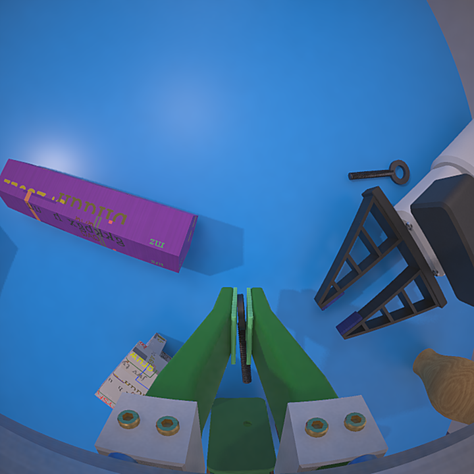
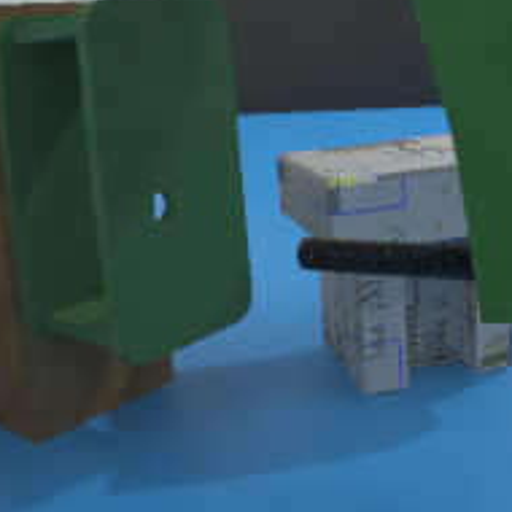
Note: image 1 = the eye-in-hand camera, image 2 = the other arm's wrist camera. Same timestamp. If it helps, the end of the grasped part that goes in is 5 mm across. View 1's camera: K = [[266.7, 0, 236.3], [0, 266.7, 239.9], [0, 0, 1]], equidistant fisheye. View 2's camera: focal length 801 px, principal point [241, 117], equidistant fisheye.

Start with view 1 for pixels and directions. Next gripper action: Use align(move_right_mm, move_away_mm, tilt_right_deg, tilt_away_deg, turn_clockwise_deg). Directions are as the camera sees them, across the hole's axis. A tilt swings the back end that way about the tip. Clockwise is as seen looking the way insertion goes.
align(1.1, -5.3, 5, 0, 0)
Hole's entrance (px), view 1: [247, 423]
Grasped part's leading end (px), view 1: [247, 381]
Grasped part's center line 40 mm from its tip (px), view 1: [241, 312]
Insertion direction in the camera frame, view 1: [-0.01, 1.00, 0.09]
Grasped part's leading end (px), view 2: [304, 253]
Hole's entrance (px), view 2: [163, 207]
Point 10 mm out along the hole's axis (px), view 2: [208, 210]
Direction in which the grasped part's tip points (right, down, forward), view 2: [-0.82, 0.03, 0.57]
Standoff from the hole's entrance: 27.2 mm
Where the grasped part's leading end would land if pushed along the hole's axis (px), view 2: [169, 238]
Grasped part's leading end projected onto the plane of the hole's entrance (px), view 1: [245, 417]
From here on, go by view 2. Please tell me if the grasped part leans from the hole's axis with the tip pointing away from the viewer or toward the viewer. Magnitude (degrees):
Toward, 5°
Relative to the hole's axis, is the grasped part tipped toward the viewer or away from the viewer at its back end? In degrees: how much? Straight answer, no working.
Away, 5°
